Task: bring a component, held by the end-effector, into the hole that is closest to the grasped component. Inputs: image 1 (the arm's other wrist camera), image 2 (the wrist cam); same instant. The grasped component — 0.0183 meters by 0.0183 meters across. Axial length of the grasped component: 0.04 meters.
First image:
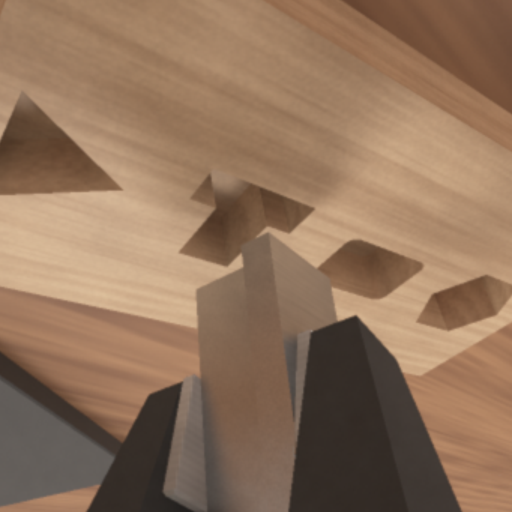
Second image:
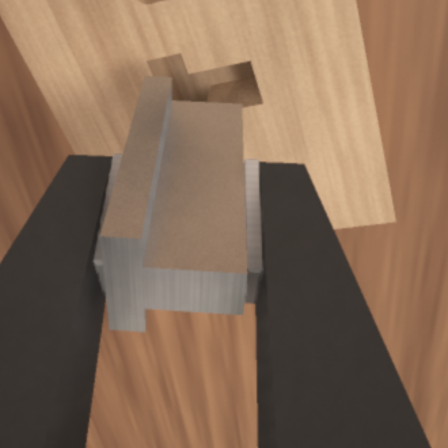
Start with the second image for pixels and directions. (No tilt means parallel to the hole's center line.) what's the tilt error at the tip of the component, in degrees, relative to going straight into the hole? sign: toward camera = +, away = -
-2°

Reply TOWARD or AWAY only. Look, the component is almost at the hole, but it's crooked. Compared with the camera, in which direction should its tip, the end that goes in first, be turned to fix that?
TOWARD

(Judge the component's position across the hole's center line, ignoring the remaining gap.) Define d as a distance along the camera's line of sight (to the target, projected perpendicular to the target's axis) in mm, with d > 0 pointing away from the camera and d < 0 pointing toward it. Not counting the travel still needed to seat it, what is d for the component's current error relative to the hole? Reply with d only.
-0.7

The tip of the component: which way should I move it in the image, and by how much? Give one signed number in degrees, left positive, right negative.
-4°

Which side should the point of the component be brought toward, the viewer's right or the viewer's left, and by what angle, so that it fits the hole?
The viewer's right, 4°

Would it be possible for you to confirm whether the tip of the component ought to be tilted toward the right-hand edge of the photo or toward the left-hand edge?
It ought to be tilted toward the right-hand edge.

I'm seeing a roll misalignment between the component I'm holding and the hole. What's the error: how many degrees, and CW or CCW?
19° CW

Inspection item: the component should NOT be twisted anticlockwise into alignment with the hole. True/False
False

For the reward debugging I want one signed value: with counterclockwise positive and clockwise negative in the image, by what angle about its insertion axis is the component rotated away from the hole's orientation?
-19°

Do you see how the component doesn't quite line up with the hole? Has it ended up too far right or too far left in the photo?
It's ended up too far left.

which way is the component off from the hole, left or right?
left
